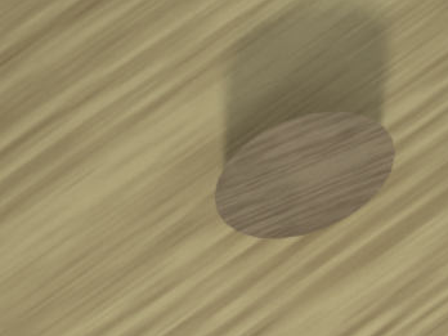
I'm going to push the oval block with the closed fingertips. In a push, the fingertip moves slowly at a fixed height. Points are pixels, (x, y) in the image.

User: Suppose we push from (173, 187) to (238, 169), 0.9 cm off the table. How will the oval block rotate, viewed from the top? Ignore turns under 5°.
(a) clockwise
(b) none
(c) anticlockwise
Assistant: b
